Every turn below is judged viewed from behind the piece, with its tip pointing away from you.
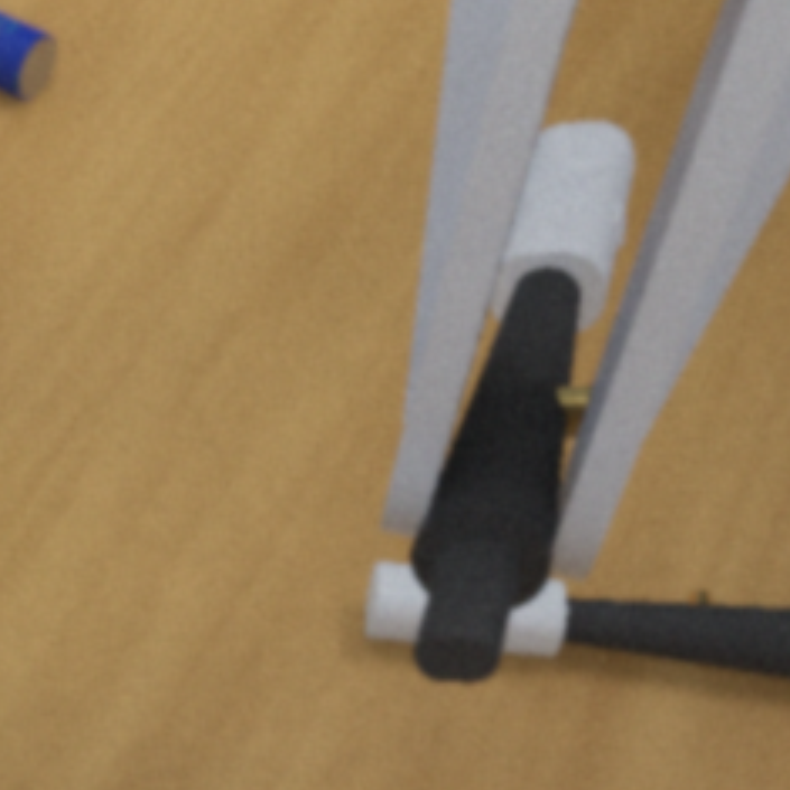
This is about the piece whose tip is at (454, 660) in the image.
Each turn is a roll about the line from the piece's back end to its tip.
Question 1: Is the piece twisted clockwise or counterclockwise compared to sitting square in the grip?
Clockwise
